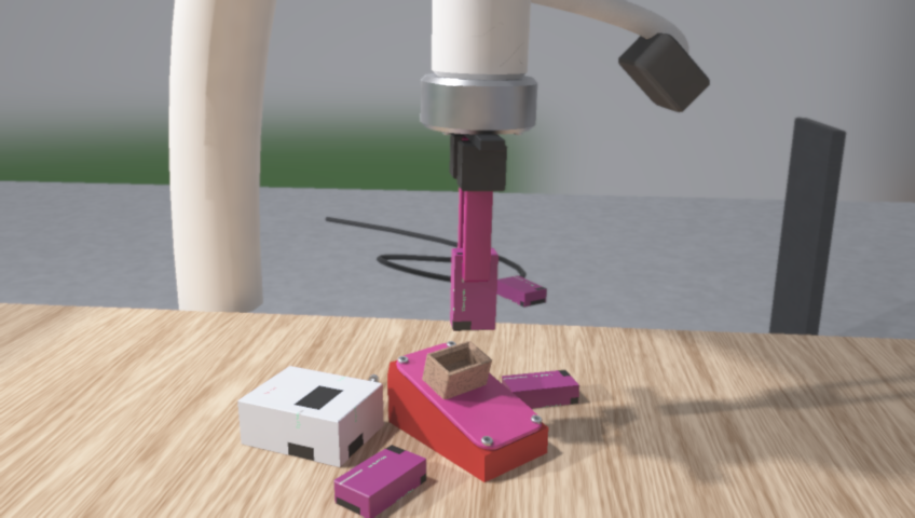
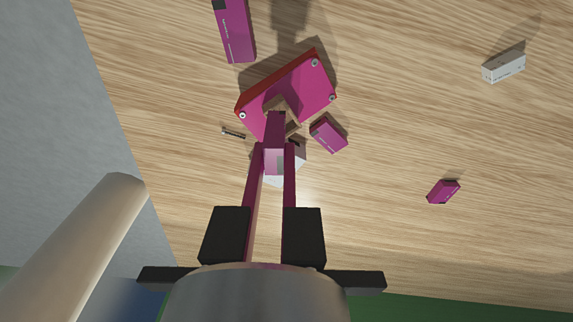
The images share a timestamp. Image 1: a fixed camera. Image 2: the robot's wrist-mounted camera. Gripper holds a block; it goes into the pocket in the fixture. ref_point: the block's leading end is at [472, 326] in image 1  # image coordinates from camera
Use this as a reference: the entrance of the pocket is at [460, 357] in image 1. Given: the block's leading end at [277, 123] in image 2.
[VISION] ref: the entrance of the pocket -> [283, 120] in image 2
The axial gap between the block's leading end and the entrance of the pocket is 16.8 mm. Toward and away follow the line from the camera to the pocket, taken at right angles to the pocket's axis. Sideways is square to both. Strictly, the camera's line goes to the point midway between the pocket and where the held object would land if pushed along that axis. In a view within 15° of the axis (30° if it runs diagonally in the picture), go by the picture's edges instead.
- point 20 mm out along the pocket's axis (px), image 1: [466, 329]
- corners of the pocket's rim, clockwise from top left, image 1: [434, 355], [469, 344], [485, 358], [450, 370]
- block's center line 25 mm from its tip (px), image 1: [473, 287]
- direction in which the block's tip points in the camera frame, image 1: [-0.02, 0.96, 0.29]
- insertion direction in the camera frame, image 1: [-0.18, 0.86, 0.47]
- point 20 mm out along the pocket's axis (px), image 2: [288, 130]
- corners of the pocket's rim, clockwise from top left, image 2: [268, 114], [282, 104], [298, 126], [284, 135]
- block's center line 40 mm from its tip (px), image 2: [274, 155]
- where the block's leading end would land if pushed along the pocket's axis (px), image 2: [274, 116]
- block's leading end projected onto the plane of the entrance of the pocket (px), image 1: [467, 349]
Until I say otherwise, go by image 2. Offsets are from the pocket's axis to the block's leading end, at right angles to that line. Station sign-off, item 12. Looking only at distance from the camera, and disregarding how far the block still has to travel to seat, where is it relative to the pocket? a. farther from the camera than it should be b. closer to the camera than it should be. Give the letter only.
b
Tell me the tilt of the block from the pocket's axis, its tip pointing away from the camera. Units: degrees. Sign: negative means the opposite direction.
-3
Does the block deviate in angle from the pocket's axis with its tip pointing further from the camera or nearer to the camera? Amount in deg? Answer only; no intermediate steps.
nearer, 3 degrees
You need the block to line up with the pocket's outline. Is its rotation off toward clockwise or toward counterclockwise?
It's off toward clockwise.
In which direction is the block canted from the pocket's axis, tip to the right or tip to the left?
right
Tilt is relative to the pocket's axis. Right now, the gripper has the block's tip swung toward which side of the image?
Right
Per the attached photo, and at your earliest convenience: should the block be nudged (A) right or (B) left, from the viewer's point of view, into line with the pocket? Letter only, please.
A
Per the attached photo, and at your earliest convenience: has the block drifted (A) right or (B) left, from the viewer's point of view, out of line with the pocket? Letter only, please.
B
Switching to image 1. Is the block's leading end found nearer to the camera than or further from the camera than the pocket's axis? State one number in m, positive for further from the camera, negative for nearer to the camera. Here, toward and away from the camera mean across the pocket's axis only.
0.0097
